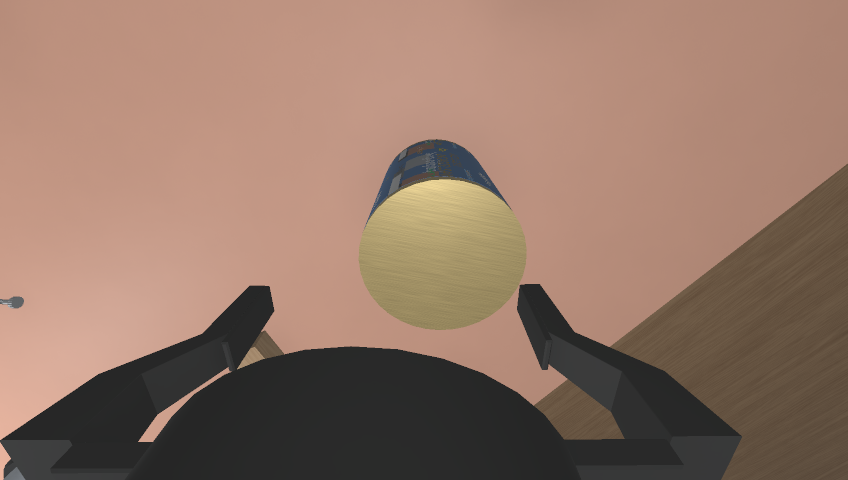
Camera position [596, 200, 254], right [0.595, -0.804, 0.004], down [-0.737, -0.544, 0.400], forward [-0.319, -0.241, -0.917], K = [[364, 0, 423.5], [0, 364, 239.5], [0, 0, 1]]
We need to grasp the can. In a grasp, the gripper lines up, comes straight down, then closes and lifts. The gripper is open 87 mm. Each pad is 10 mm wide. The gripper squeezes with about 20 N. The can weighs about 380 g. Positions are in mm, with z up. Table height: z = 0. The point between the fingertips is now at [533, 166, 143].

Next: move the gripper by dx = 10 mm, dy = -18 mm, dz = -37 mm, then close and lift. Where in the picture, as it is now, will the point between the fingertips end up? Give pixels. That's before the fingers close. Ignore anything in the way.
[446, 257]

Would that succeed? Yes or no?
Yes

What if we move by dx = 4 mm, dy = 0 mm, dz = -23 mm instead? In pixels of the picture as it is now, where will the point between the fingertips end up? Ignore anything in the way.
[404, 260]

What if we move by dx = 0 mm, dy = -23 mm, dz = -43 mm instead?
[440, 272]
